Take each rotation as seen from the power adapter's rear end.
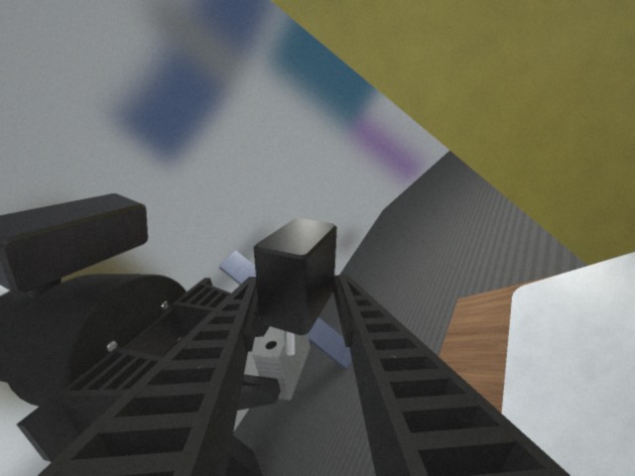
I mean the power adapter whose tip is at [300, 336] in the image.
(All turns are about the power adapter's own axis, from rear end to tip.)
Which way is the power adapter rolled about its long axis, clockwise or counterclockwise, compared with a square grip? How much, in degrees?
clockwise, 26°
